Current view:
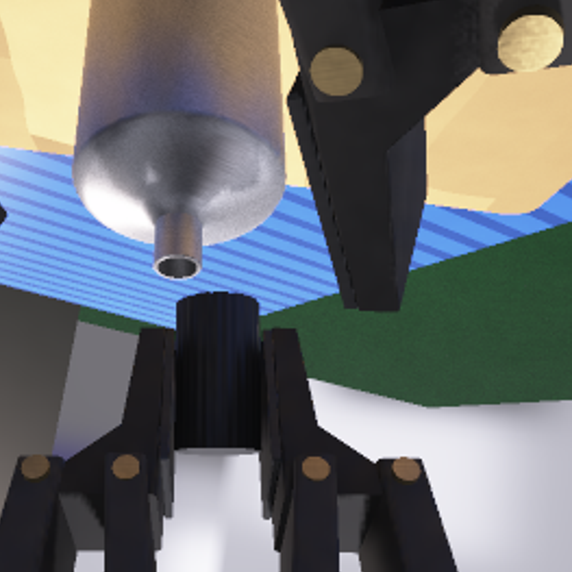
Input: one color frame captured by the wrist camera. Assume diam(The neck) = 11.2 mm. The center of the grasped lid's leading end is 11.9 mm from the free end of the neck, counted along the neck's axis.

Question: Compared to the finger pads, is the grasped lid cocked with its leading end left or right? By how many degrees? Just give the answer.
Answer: 0 deg
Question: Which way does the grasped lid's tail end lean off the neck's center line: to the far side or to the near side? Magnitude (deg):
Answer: 11 deg to the far side
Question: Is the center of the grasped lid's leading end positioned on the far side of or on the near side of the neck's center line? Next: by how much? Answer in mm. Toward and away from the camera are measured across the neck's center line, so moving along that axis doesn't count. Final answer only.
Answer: 4.6 mm to the near side
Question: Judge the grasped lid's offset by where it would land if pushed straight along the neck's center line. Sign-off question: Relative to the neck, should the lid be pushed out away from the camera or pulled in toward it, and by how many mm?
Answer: Out away from the camera, 4.6 mm
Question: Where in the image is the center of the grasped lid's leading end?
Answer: x=218, y=304
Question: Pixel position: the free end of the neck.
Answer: x=177, y=268
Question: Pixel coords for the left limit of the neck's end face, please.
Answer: x=153, y=267
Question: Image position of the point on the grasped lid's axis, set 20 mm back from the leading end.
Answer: x=217, y=396
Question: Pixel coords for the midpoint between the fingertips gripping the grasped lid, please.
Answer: x=217, y=363
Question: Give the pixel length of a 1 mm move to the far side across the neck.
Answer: 2.3
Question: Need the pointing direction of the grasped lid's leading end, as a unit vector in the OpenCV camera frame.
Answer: [0.01, -0.97, 0.25]
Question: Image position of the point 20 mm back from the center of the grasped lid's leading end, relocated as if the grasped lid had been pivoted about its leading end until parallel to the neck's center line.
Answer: x=218, y=391
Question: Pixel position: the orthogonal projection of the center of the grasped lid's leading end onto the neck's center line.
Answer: x=176, y=314
